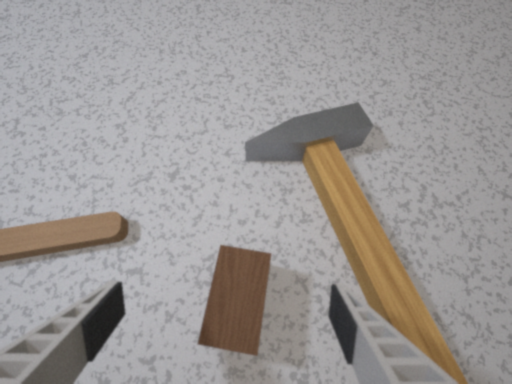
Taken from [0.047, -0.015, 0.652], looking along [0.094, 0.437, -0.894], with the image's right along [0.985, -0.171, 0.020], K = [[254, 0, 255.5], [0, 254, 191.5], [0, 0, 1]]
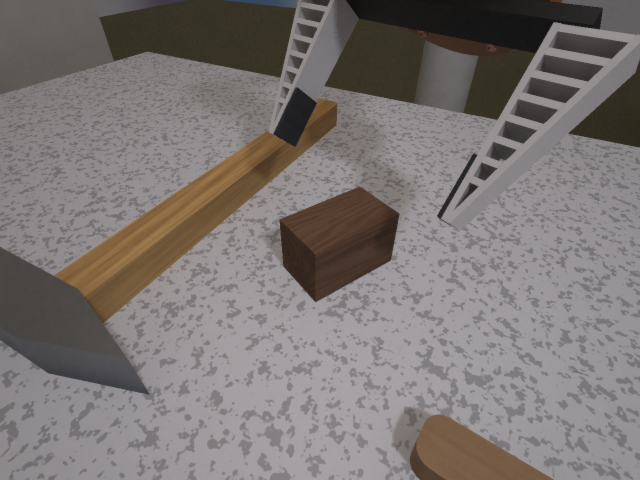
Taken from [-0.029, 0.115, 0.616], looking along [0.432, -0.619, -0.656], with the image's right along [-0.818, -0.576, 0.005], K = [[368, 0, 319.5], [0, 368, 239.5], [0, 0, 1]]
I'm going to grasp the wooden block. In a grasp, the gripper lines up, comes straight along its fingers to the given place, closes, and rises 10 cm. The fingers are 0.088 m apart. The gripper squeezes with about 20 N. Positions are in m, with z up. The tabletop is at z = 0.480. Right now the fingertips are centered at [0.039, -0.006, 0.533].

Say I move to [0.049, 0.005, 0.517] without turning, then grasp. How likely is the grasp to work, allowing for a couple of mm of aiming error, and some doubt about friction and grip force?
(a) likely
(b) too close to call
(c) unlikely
b

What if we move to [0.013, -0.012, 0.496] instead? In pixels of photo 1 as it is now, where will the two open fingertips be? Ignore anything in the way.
[105, 323] and [269, 324]

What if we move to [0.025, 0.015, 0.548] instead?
[76, 245] and [293, 248]
